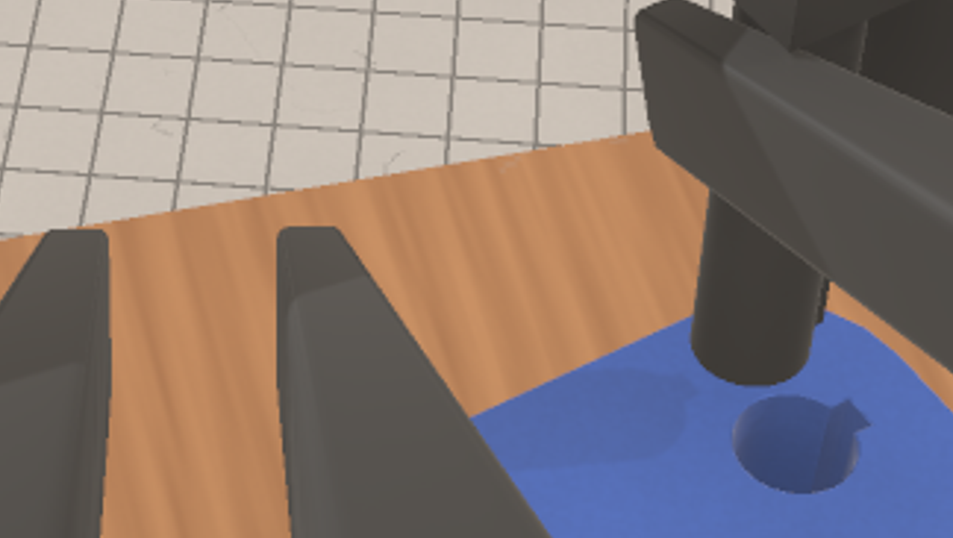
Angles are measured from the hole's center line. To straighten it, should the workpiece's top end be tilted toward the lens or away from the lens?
Toward the lens, 2 degrees.
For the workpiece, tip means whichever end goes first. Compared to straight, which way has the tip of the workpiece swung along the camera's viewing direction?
Toward the camera
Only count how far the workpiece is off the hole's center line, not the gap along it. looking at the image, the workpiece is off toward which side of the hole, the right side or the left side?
the left side
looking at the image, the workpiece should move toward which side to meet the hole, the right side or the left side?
the right side
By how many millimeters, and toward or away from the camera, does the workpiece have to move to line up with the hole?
3 mm toward the camera.
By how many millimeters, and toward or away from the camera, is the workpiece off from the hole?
3 mm away from the camera.
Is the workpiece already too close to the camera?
No
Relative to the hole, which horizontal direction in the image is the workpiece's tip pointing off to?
Right
